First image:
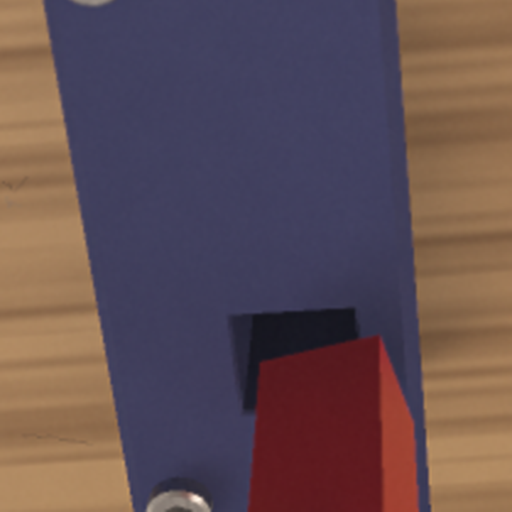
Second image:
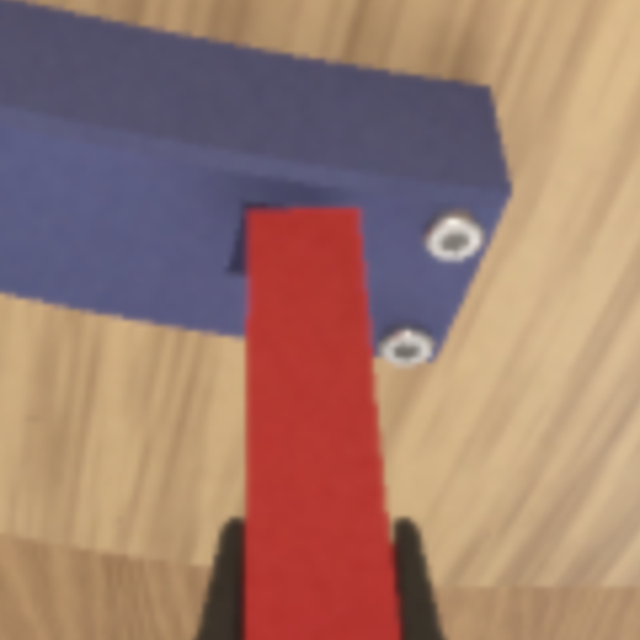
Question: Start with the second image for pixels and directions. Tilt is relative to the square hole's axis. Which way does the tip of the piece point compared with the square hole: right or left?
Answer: Left

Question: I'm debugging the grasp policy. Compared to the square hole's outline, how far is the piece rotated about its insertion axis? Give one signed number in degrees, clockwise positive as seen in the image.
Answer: -13°

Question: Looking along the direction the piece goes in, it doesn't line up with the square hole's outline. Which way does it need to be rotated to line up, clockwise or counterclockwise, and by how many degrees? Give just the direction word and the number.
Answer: clockwise 13

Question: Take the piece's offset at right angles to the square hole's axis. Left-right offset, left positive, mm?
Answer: -1.6 mm

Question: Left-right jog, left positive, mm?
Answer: 1.6 mm

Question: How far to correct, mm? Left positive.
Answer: 1.6 mm

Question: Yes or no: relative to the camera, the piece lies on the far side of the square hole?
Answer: No

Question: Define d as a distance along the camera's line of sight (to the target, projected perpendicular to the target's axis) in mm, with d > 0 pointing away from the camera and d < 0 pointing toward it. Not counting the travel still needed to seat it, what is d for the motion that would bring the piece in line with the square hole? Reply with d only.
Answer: 3.6
